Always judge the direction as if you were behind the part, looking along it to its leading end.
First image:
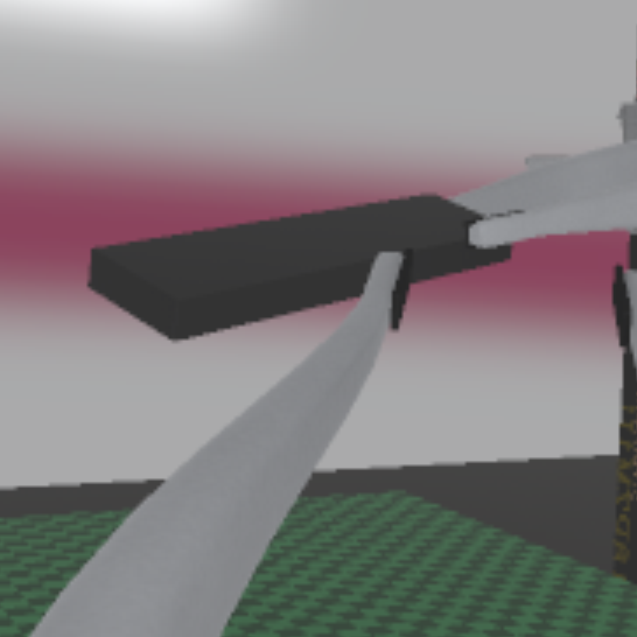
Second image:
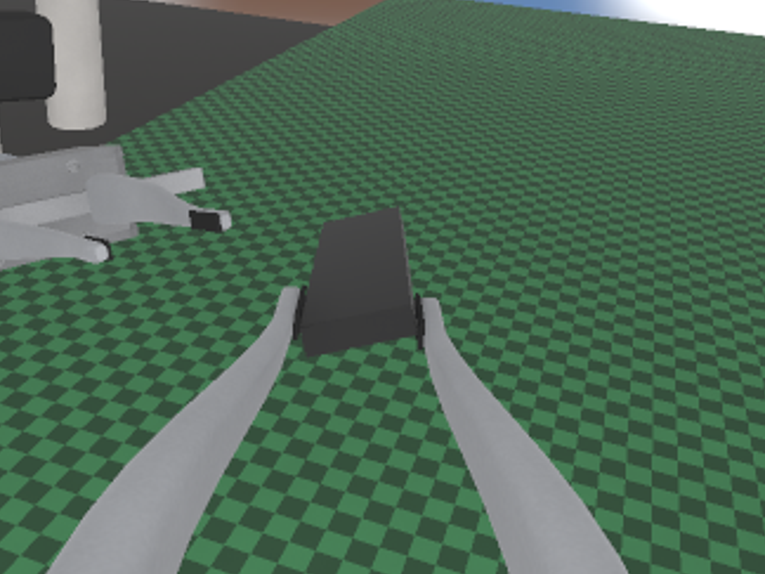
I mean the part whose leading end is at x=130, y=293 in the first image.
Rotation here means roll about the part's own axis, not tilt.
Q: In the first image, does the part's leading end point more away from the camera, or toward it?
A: toward
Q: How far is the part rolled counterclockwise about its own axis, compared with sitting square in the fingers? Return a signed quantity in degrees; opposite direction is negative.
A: 17
